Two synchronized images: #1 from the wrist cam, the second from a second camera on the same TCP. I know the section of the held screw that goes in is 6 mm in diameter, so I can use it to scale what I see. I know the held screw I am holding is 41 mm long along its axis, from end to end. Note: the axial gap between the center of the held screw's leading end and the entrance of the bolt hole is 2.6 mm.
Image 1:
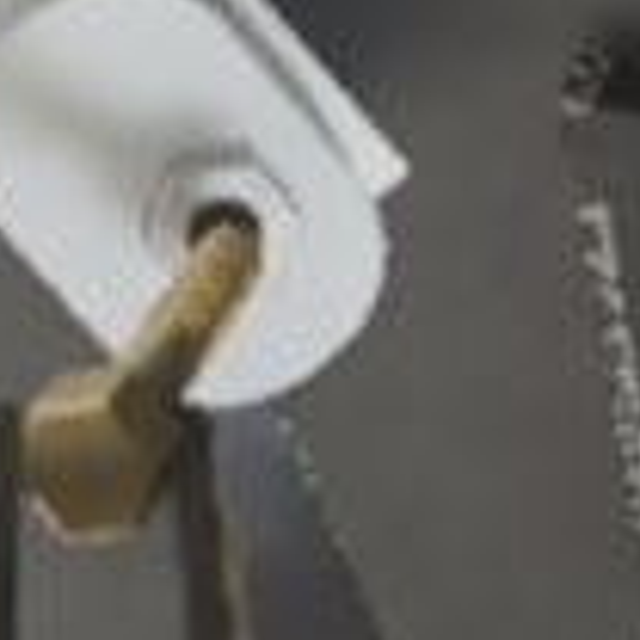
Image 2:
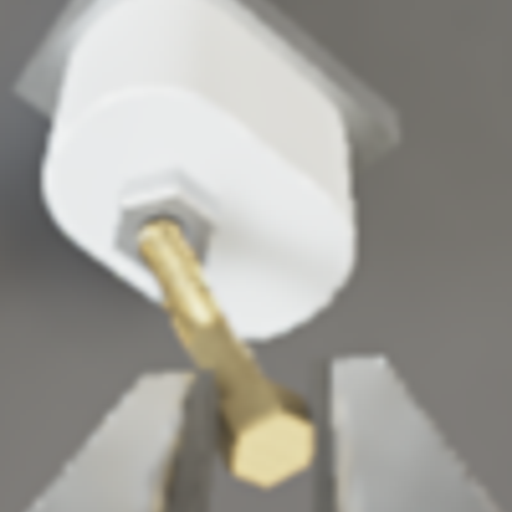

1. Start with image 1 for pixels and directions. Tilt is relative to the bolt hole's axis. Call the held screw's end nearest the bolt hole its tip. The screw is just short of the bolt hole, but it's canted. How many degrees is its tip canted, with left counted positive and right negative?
-19°
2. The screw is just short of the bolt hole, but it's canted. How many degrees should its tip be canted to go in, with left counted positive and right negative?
+19°
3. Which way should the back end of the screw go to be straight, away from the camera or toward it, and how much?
Away from the camera, 8 degrees.
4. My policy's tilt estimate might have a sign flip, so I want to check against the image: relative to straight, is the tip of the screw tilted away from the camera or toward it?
The tip is tilted away from the camera.
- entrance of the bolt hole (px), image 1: (225, 235)
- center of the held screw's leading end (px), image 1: (234, 257)
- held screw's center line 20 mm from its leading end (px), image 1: (172, 346)
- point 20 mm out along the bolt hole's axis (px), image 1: (254, 332)
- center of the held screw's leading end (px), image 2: (158, 242)
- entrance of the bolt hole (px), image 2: (164, 236)
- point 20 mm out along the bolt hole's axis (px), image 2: (155, 333)
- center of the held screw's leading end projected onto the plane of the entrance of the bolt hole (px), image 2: (159, 230)
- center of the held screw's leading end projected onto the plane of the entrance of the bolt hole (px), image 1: (231, 246)
